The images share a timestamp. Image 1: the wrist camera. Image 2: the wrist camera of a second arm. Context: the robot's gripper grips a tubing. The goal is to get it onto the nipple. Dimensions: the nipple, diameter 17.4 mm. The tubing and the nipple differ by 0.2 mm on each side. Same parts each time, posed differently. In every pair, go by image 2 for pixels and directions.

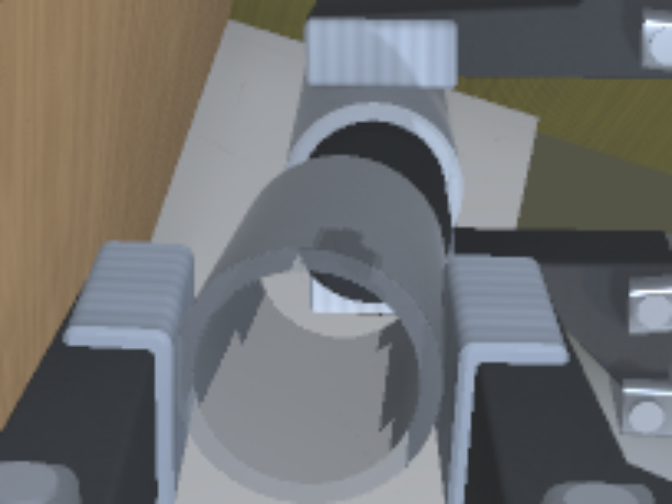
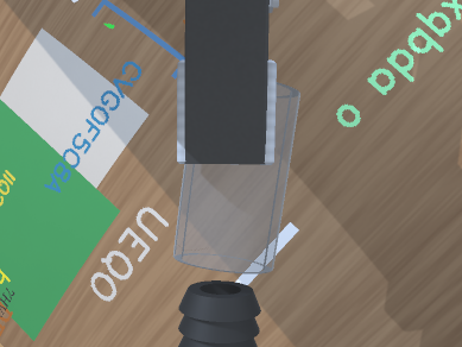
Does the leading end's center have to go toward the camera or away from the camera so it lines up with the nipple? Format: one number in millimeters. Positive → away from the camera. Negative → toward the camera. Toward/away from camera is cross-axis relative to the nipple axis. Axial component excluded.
-3.3
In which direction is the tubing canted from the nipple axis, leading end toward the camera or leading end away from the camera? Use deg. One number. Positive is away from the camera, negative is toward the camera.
-3.0
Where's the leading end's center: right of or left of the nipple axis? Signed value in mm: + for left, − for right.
-0.3
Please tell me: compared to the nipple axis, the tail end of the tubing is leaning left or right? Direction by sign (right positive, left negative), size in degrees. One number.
5.3
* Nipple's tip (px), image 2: (220, 288)
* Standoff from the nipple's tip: 4.9 mm

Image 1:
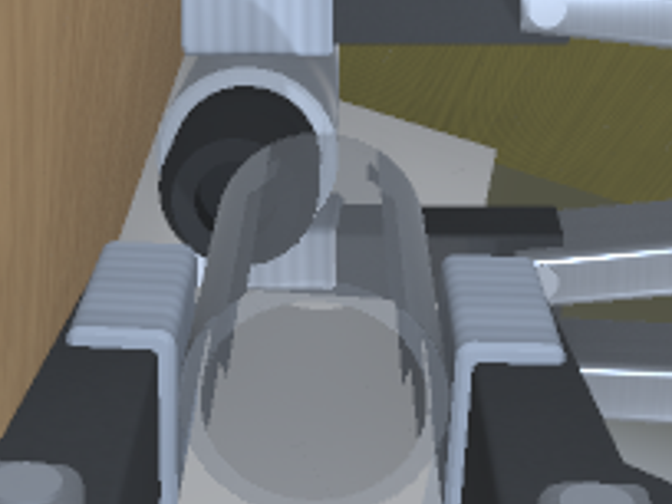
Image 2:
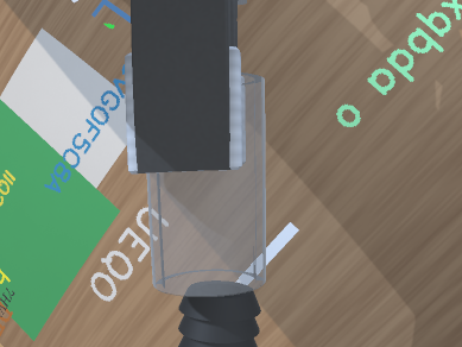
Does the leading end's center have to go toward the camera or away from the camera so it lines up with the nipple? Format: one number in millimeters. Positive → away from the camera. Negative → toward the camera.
8.9
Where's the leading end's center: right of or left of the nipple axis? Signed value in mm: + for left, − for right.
2.3
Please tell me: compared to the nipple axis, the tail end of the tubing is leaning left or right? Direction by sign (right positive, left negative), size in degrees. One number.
-3.8
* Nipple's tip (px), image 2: (220, 288)
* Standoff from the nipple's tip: 3.8 mm
